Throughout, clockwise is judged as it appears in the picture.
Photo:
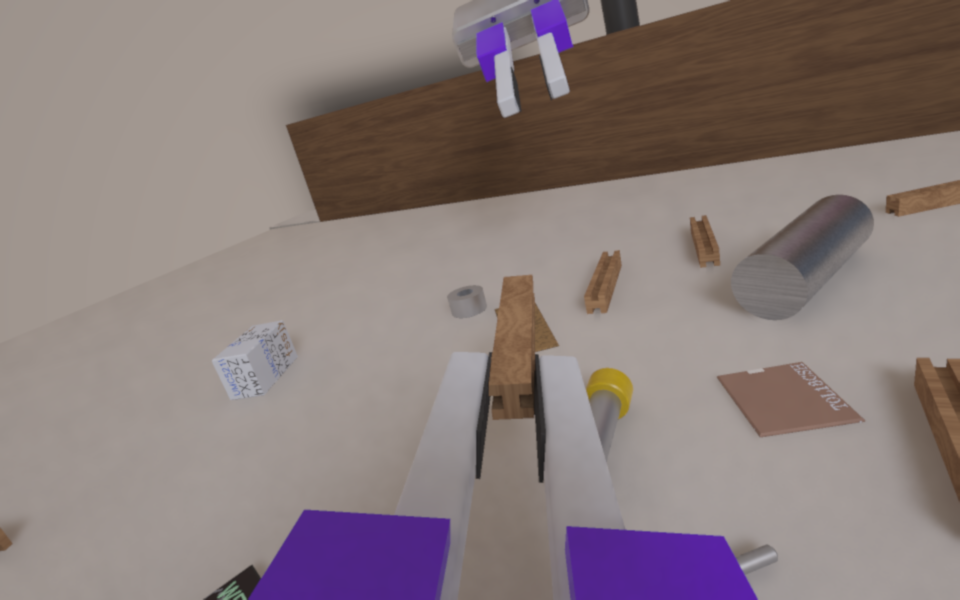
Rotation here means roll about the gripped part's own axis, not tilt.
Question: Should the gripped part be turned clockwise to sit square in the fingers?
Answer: Yes

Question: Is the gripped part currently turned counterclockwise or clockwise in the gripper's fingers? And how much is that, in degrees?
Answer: 8° counterclockwise
